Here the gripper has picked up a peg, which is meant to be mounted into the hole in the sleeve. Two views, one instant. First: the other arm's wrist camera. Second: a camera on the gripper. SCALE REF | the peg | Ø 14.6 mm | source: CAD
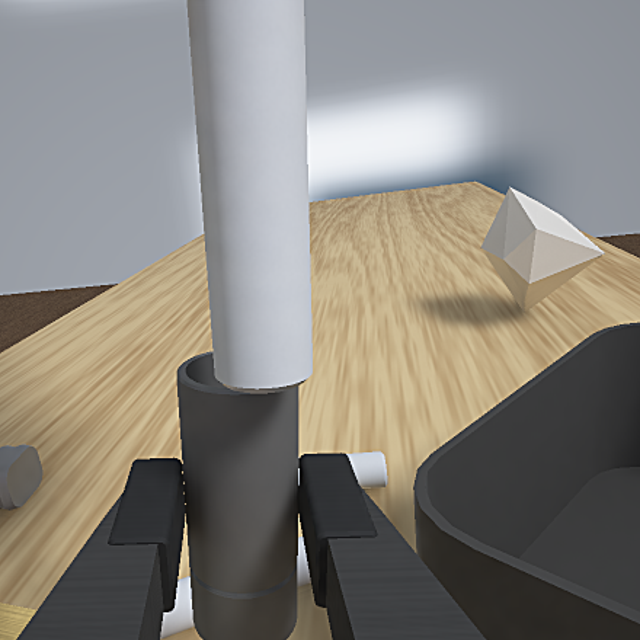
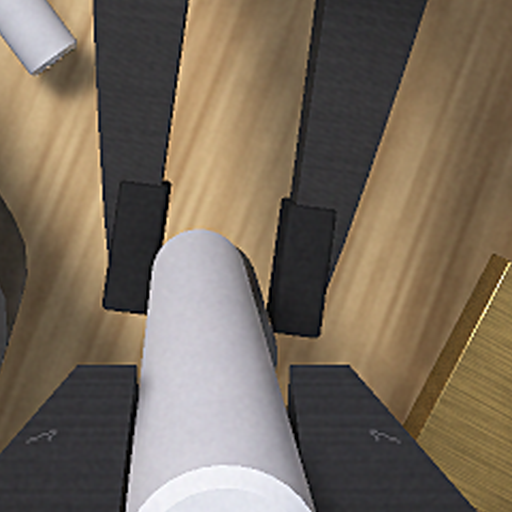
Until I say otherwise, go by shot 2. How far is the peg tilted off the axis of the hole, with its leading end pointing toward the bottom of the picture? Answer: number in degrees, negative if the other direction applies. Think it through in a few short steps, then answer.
Leading end at (198, 274)
50 mm back along its center line: (208, 392)
If it were straight, that would be at (197, 364)
The difference has a component of 28.7 px toward the bottom of the picture
At about 9.61 px/mm, that's 28.7 / 9.61 = 3.0 mm
Its rear end leans asin(3.0 / 50) = 3° that way, so its leading end points toward the top of the picture
Answer: -3

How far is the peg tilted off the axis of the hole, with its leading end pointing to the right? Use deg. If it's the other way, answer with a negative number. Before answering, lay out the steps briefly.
Leading end at (198, 274)
50 mm back along its center line: (208, 392)
If it were straight, that would be at (197, 364)
The difference has a component of 11.0 px to the right
At about 9.52 px/mm, that's 11.0 / 9.52 = 1.2 mm
Its rear end leans asin(1.2 / 50) = 1° that way, so its leading end points to the left
Answer: -1

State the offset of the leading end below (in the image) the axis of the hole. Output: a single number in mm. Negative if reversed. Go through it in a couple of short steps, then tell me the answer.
Leading end at (198, 274), hole at (211, 355)
Gap along the axis ≈ 3.1 mm
Pushed straight in, it lands at (198, 270)
Its miss has a component of 85.0 px toward the top of the picture
Scale that way ≈ 6.29 px/mm
Offset = 85.0 / 6.29 = 13.5 mm
Answer: -13.5
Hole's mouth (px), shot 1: (237, 367)
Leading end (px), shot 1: (263, 378)
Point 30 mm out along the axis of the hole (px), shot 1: (232, 188)
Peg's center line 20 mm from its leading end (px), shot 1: (257, 243)
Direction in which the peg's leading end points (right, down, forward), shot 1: [0.06, 0.96, 0.27]
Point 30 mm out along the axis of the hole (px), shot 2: (213, 419)
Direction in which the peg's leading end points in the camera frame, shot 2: [-0.04, -0.03, 1.00]
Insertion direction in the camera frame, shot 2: [-0.01, 0.03, 1.00]
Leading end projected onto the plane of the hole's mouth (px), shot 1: (264, 397)

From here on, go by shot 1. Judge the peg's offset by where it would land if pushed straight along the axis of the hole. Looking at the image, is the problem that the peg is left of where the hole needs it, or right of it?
It's right of it.

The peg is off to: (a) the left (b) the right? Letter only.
b
